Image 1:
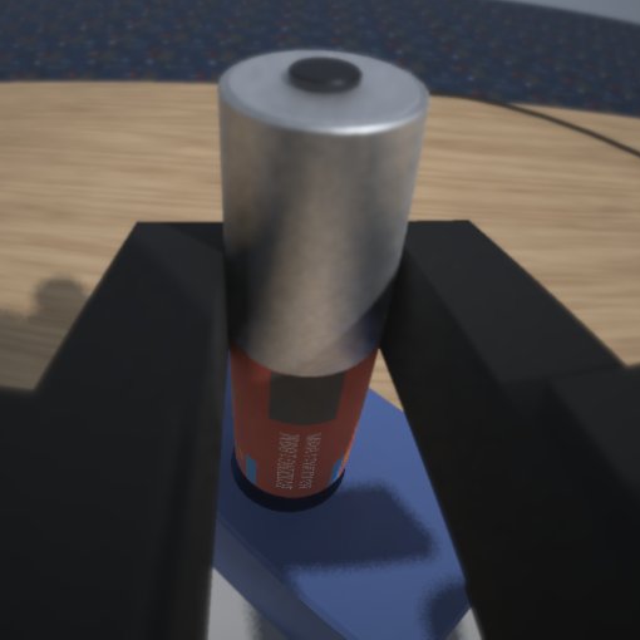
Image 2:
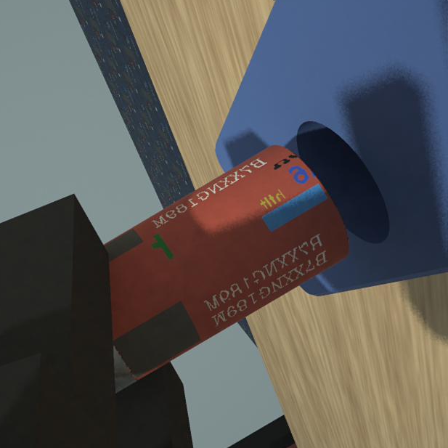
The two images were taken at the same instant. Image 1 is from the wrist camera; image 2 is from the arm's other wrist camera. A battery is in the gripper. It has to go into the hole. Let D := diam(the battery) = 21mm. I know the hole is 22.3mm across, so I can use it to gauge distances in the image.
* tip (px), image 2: (307, 201)
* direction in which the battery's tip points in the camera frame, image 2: [0.86, -0.51, -0.01]
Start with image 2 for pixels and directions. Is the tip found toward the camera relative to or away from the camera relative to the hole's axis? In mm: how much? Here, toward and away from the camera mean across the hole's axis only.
0 mm
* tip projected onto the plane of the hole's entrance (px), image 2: (340, 181)
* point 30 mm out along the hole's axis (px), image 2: (176, 279)
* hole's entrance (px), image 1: (288, 461)
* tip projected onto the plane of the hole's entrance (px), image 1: (290, 462)
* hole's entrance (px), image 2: (339, 183)
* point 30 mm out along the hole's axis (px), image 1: (298, 372)
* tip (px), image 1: (292, 448)
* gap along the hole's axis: 6 mm
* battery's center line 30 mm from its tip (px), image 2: (143, 298)
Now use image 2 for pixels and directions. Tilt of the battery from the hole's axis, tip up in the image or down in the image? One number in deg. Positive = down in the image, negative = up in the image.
0
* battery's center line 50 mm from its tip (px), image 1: (313, 240)
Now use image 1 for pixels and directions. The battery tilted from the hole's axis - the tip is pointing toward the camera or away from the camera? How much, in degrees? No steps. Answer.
0 degrees
